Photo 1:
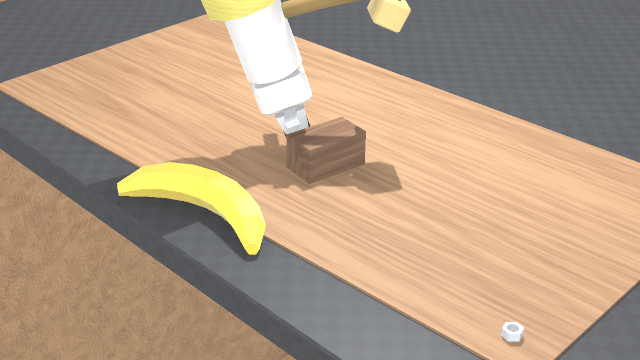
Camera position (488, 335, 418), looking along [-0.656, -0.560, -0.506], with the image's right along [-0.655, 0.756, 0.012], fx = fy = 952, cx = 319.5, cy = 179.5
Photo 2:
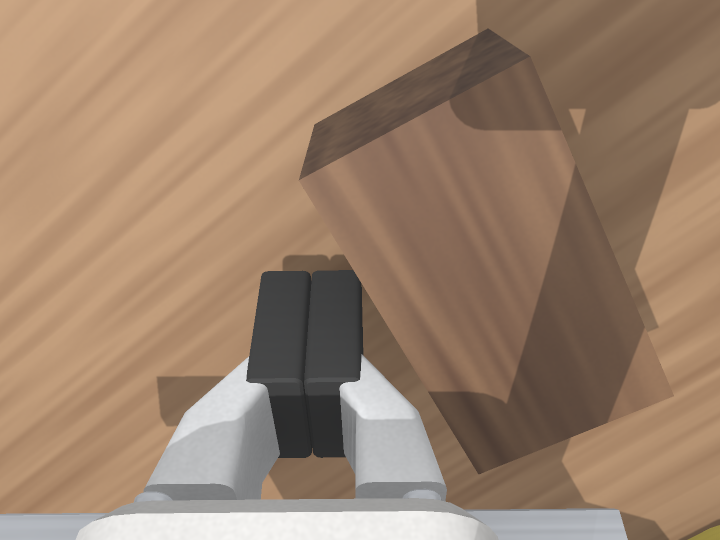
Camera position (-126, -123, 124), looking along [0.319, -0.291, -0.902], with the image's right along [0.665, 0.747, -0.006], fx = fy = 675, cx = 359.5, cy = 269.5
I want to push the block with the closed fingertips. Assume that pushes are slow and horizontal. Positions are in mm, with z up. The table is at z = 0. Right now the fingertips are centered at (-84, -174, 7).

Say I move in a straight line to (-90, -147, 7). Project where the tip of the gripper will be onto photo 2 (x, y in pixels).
(401, 207)

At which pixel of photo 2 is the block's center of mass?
(483, 251)

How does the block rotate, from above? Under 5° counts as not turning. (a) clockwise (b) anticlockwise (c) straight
a
